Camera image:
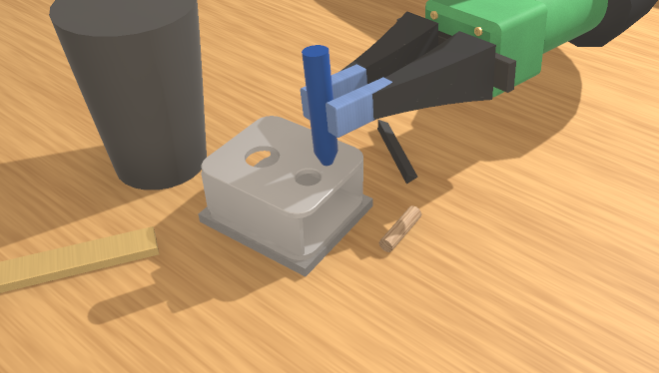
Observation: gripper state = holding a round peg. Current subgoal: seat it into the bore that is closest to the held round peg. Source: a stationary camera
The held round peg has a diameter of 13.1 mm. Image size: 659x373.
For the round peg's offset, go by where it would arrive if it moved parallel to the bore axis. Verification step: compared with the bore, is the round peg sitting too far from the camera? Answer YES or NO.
YES
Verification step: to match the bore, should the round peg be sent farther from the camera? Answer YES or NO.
NO
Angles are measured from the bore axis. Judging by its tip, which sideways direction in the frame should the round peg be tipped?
Left
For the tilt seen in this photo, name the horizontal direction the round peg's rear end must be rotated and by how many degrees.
Right, 4°
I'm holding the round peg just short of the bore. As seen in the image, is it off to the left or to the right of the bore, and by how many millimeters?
To the right, 10.6 mm
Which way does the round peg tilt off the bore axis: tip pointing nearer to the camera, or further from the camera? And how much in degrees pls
4° nearer
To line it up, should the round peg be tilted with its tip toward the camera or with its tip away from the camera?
Tilt it 4° with its tip away from the camera.
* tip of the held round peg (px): (327, 162)
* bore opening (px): (308, 176)
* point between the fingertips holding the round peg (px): (318, 112)
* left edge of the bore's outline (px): (295, 177)
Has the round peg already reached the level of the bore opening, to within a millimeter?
no
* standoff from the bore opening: 8.0 mm
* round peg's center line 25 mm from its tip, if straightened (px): (326, 124)
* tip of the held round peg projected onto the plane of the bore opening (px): (327, 173)
